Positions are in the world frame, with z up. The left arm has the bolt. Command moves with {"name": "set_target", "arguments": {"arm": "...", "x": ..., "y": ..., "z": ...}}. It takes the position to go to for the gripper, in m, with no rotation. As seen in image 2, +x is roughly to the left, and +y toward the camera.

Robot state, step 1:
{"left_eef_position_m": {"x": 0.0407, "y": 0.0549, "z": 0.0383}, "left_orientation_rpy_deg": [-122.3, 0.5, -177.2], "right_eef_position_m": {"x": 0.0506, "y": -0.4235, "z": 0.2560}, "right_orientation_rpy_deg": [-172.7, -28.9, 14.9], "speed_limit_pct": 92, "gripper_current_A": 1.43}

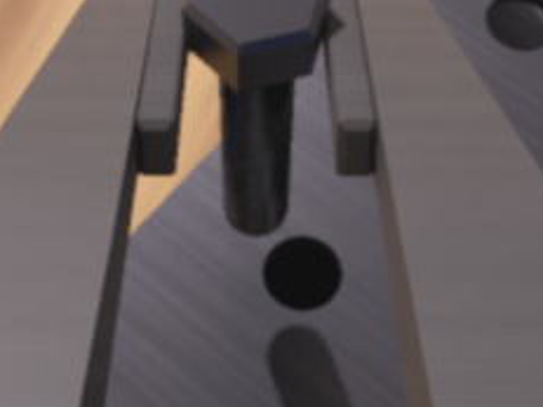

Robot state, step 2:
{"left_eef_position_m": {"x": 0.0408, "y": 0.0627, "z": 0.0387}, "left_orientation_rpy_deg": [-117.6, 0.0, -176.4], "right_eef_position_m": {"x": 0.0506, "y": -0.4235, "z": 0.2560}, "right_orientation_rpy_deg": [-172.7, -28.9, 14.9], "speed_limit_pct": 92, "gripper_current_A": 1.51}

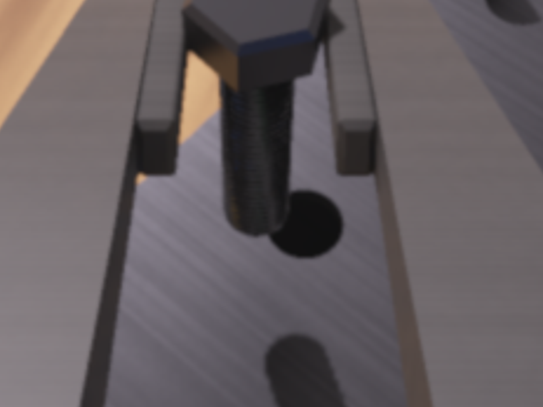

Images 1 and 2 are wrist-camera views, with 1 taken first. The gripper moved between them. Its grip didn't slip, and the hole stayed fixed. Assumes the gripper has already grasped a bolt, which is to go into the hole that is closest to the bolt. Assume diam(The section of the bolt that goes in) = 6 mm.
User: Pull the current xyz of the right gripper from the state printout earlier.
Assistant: {"x": 0.0506, "y": -0.4235, "z": 0.2560}
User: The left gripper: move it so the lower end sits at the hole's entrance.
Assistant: {"name": "set_target", "arguments": {"arm": "left", "x": 0.0363, "y": 0.0595, "z": 0.0304}}
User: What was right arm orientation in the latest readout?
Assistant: [-172.7, -28.9, 14.9]
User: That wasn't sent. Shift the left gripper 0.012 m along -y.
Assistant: {"name": "set_target", "arguments": {"arm": "left", "x": 0.0408, "y": 0.0507, "z": 0.0387}}
